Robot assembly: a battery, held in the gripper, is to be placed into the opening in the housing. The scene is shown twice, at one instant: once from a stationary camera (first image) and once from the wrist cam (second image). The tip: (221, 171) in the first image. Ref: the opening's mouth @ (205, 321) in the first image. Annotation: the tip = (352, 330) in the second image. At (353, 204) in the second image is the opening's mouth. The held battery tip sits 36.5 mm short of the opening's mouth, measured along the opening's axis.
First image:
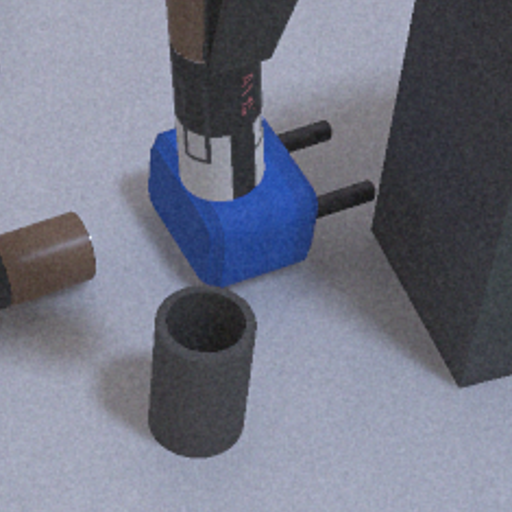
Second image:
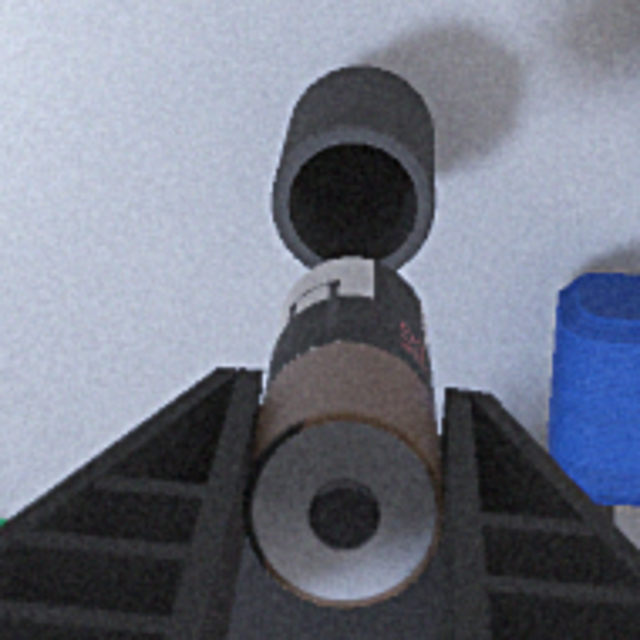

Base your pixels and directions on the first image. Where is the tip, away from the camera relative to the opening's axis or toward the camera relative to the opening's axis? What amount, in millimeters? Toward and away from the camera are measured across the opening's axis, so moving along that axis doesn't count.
away, 2 mm

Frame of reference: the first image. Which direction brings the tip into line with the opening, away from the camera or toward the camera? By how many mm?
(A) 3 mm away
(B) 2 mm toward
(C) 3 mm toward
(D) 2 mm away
B

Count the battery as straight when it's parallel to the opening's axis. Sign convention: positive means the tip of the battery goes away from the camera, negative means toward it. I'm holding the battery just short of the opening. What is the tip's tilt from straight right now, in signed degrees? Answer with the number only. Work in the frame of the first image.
2

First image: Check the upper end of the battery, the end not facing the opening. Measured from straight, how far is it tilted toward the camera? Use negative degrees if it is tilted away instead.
2°

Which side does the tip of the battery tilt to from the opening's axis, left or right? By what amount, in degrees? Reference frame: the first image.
right, 6°

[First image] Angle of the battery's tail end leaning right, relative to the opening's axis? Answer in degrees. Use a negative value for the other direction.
-6
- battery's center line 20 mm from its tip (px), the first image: (217, 83)
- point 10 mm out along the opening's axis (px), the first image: (209, 284)
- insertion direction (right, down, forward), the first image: [-0.01, 0.56, 0.83]
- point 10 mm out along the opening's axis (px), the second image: (349, 232)
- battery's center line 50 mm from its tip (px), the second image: (344, 511)
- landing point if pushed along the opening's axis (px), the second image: (364, 212)
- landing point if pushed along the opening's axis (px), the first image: (207, 315)
